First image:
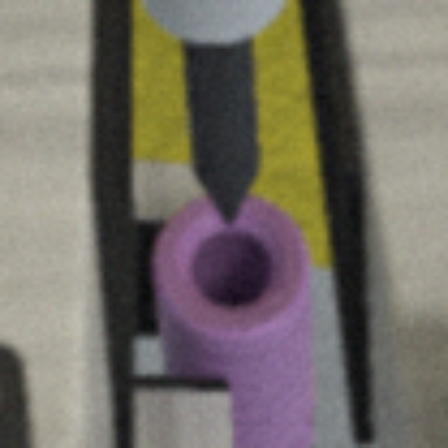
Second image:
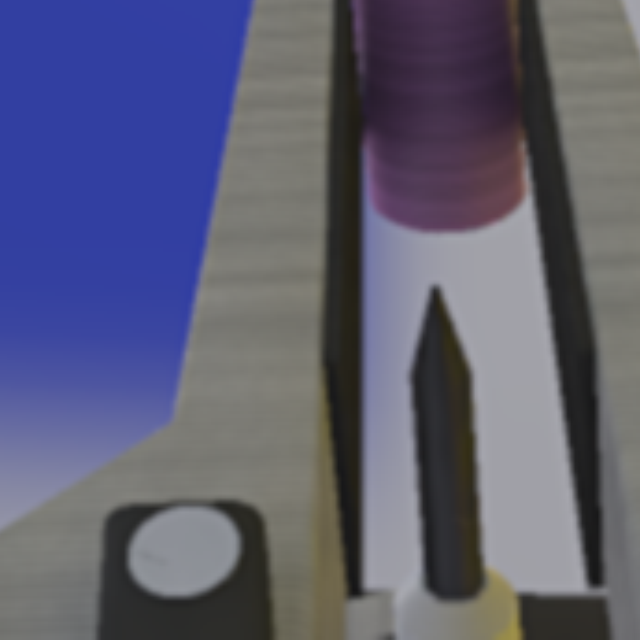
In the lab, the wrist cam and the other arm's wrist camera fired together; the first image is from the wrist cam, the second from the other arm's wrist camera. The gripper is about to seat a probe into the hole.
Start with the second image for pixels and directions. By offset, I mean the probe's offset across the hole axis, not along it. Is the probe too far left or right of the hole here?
left

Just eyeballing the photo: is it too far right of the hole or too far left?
It's too far left.

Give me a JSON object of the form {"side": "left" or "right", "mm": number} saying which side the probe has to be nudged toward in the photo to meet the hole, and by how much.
{"side": "right", "mm": 1}
